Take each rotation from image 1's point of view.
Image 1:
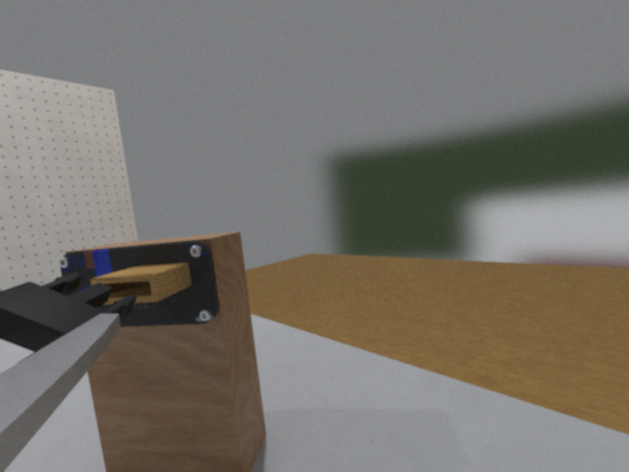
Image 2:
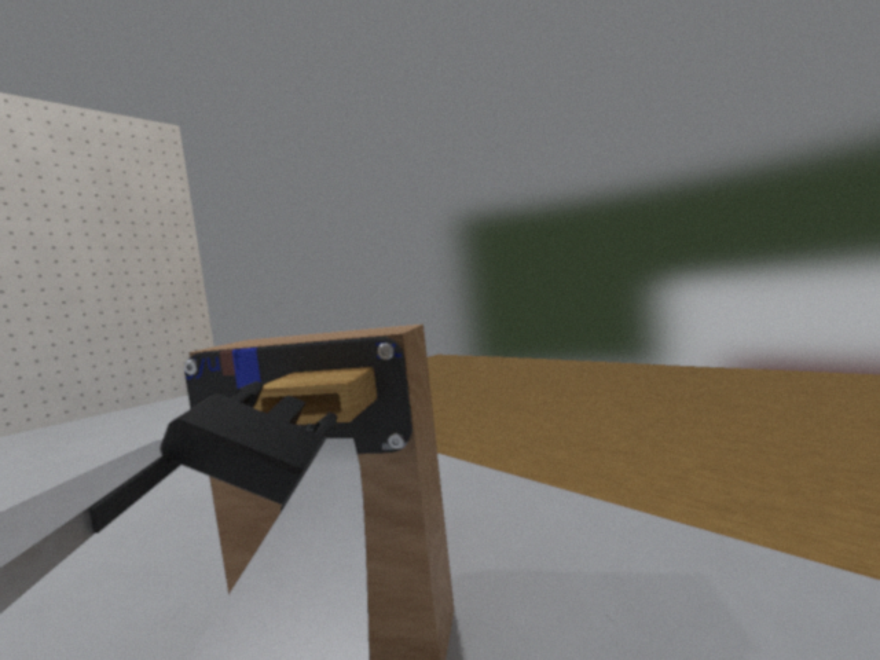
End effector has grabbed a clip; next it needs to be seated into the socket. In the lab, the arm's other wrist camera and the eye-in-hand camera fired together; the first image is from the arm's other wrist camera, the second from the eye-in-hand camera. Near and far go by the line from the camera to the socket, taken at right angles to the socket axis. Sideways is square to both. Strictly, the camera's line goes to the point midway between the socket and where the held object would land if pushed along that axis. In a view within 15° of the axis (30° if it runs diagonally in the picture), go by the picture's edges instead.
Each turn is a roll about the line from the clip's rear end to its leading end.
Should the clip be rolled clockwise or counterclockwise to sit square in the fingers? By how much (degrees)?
counterclockwise, 25°
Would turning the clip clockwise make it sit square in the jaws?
no
